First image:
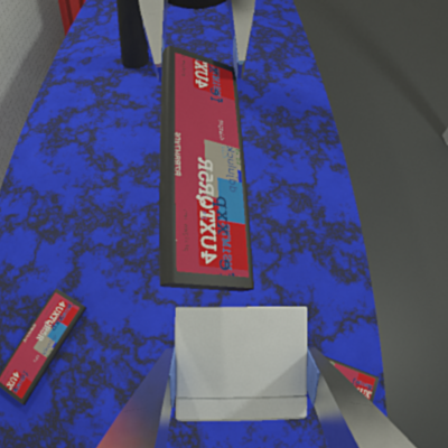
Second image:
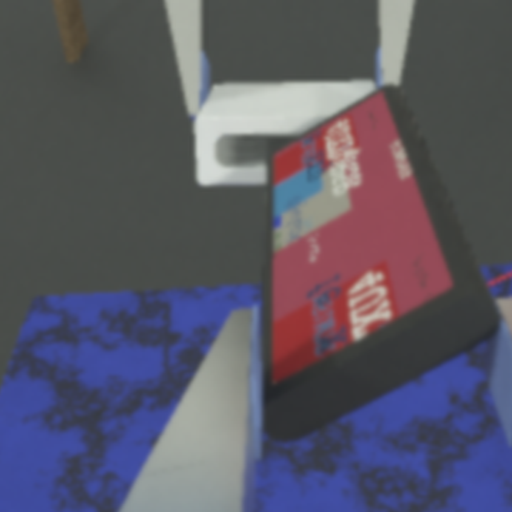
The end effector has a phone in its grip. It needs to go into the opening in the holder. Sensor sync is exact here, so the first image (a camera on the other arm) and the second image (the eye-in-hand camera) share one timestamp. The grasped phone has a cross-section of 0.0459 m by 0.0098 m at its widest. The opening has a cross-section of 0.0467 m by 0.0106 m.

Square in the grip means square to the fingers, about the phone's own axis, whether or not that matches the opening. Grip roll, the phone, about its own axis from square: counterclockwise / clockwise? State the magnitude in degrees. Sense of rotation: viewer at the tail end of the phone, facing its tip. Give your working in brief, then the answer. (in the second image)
Across its tip, its midline runs from [270, 169] to [402, 91]
Square in the fingers, that would run from [258, 133] to [412, 128]
So it's rolled about 30° counterclockwise
Final answer: 30 deg counterclockwise

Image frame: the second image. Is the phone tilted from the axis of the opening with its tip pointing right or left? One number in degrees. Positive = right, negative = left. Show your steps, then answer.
Tip at [335, 131]
50 mm back along its center line: [346, 194]
If it were straight, that would be at [338, 183]
The difference has a component of 9.2 px right
At about 4.06 px/mm, that's 9.2 / 4.06 = 2.3 mm
Its tail end leans asin(2.3 / 50) = 3° that way, so its tip points left
Final answer: -3

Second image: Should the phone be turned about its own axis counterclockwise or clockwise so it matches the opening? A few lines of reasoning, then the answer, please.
Across its tip, its midline runs from [270, 169] to [402, 91]
Matched to the opening, that would run from [258, 133] to [412, 128]
So it's rolled about 30° counterclockwise
Final answer: Clockwise

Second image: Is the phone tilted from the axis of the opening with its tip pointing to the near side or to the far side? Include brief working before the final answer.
If it were straight, the phone would be seen about 15° from end-on
It's seen about 18° from end-on
Its tail end leans 18 - 15 = 3° to the far side, so its tip points to the near side
Final answer: Near side

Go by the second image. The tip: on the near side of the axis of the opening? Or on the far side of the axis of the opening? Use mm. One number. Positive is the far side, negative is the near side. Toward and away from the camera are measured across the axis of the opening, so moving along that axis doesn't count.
-8.9

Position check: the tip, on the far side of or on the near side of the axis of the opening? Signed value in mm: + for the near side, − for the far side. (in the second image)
8.9

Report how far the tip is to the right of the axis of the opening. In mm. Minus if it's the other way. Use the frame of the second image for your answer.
13.6

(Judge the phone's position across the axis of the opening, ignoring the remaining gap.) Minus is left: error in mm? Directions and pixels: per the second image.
13.6 mm
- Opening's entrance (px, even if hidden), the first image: [240, 308]
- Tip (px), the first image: [209, 287]
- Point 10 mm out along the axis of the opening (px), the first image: [240, 287]
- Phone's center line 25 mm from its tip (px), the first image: [207, 233]
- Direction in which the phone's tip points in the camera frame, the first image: [0.04, 0.98, -0.19]
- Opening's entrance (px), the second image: [289, 150]
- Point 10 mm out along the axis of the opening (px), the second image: [288, 159]
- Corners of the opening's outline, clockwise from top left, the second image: [213, 135], [365, 132], [366, 165], [215, 168]
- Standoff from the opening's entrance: 8.8 mm
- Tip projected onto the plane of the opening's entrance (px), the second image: [335, 123]
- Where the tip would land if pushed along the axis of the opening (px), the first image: [209, 307]

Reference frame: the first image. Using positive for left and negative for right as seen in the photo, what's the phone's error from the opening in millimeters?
+13.8 mm

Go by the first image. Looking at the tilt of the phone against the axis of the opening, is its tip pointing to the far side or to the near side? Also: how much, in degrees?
3 deg to the near side

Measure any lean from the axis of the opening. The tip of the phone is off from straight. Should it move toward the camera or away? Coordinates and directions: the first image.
away
